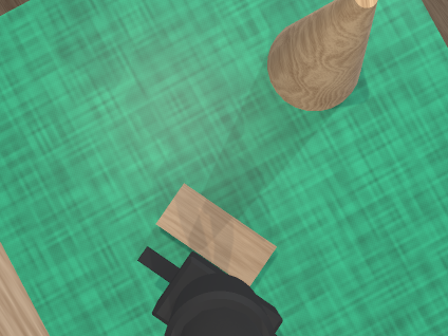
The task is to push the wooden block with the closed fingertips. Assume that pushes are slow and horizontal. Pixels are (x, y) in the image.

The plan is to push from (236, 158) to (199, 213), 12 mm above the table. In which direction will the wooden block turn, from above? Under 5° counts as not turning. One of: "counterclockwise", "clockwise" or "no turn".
counterclockwise
